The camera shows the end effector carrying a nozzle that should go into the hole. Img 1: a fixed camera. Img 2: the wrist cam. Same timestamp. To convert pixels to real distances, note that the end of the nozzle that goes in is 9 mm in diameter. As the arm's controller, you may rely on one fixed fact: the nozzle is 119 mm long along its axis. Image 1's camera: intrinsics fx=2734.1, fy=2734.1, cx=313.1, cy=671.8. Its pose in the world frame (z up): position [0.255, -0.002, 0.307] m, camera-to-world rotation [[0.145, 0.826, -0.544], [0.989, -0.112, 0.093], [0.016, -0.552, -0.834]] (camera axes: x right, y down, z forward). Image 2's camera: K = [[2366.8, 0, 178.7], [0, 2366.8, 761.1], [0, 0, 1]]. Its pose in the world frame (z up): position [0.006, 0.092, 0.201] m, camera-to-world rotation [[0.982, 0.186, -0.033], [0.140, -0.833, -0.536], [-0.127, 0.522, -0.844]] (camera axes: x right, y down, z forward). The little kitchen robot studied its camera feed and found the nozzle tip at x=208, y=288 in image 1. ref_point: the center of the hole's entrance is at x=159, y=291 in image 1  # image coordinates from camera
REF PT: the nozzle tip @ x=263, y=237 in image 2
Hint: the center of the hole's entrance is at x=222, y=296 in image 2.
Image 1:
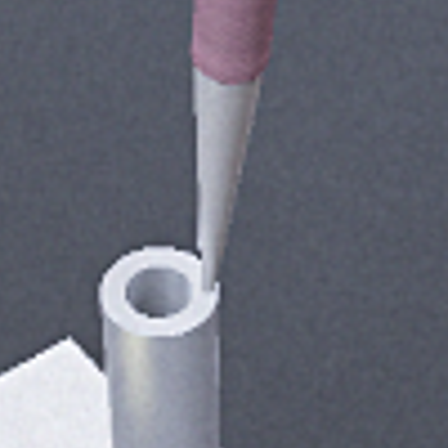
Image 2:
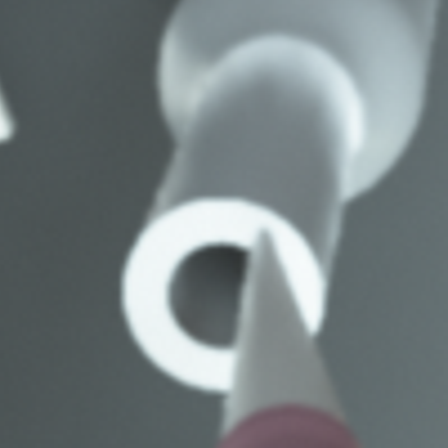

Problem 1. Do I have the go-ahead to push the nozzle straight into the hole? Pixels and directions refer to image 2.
Not yet. Swing the nozzle's back end 6° left and 4° away from the camera, pivoting on its leading end. Shift the nozzle 1.8 mm left and 7.0 mm away from the camera. Then push it straight in.
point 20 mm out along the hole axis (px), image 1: x=154, y=193
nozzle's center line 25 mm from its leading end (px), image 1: x=218, y=179
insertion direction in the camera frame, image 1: [-0.02, 0.55, 0.83]
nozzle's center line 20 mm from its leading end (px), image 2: x=271, y=317
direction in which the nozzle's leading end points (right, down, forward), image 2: [0.00, -0.49, 0.87]
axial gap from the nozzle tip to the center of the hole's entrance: 2.7 mm
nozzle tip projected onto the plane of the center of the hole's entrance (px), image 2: x=266, y=226
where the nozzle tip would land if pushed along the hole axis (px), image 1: x=208, y=301
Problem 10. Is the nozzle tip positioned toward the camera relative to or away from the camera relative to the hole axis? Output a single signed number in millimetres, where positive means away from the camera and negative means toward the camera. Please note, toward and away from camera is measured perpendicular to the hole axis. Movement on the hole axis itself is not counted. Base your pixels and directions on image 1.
-2.0
